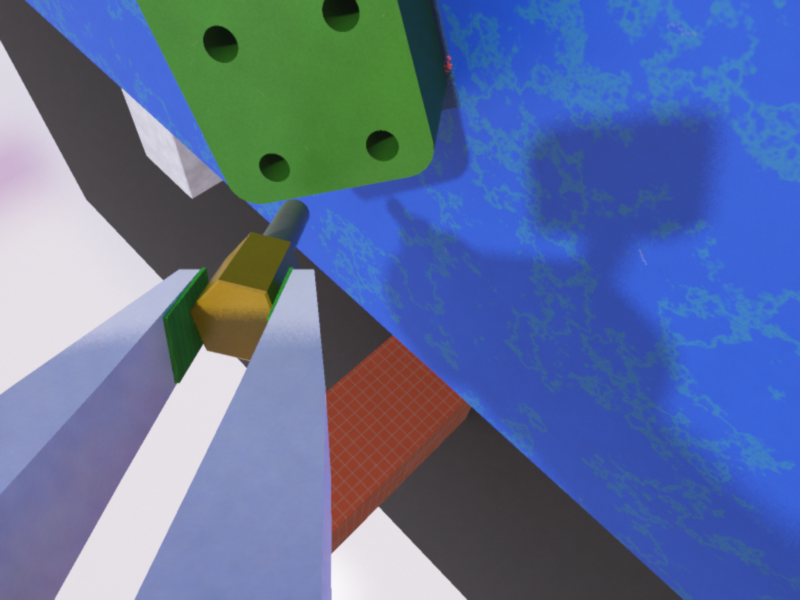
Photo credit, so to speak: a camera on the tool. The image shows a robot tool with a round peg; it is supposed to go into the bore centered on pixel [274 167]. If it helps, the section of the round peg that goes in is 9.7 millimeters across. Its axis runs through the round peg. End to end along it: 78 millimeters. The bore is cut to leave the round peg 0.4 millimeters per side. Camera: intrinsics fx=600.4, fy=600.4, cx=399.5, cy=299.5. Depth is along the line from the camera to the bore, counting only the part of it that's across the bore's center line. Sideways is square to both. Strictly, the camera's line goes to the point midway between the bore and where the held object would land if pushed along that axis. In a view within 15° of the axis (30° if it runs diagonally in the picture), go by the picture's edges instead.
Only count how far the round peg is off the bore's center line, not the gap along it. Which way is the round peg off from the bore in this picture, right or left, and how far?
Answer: Right, 12.5 mm
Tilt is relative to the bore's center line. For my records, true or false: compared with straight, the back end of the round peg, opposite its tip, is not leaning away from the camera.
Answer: True
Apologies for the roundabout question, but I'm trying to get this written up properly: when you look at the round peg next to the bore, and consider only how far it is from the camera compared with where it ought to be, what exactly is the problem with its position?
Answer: It's too far from the camera
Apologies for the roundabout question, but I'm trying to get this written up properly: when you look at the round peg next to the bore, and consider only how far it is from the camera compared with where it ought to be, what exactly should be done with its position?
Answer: Move it closer to the camera
